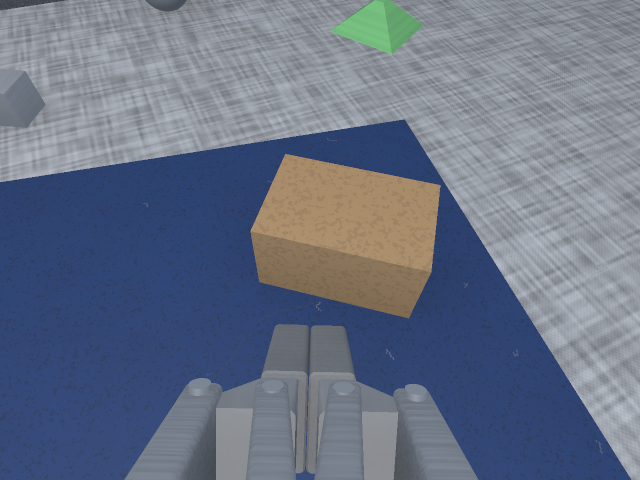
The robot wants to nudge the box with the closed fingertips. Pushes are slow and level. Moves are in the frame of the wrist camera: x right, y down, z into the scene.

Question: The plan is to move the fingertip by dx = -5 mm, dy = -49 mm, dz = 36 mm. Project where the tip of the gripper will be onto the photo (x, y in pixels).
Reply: (298, 215)

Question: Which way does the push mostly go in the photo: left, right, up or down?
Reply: up

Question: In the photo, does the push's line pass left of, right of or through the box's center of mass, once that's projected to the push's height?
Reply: Left of it

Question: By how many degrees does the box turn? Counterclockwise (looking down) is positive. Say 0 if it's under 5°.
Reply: -32
